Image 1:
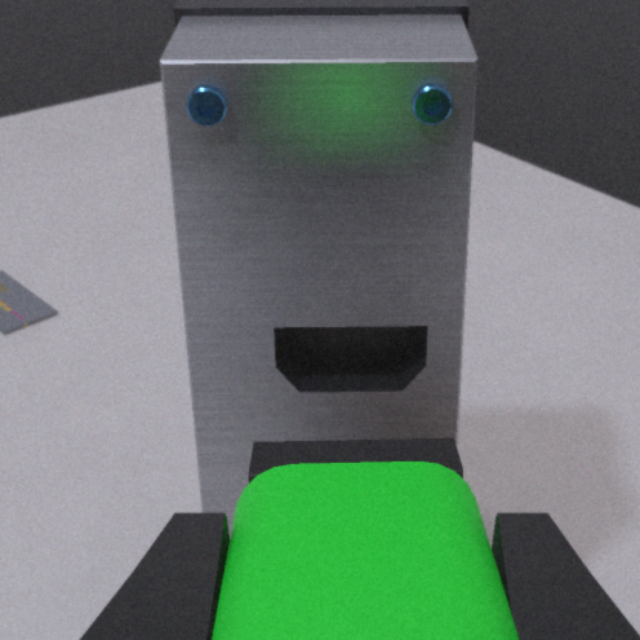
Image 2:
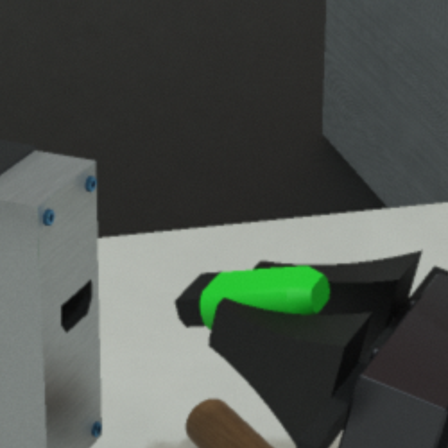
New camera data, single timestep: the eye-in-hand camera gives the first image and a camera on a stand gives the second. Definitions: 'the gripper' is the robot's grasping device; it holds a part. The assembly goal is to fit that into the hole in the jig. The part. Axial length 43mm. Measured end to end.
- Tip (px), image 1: (354, 484)
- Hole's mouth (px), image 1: (350, 359)
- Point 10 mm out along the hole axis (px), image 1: (351, 400)
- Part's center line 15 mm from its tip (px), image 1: (358, 556)
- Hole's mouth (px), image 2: (76, 307)
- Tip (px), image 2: (191, 302)
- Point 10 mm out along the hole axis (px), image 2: (105, 313)
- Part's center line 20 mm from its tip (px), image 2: (250, 298)
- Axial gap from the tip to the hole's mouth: 3.9 cm
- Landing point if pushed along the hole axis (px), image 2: (76, 280)
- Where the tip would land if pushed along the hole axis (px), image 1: (351, 301)

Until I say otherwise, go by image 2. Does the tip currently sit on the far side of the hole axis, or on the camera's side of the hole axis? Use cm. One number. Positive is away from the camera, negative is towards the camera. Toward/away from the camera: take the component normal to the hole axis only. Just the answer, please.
-0.4

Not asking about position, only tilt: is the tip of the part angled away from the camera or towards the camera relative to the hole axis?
Away

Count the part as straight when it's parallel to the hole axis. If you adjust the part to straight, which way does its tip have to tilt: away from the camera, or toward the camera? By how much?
Toward the camera, 6 degrees

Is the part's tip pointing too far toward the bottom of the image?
Yes

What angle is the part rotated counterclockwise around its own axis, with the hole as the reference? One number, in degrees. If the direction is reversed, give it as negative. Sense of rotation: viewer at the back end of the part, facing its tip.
0

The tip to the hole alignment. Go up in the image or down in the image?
Down

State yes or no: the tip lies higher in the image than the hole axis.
Yes
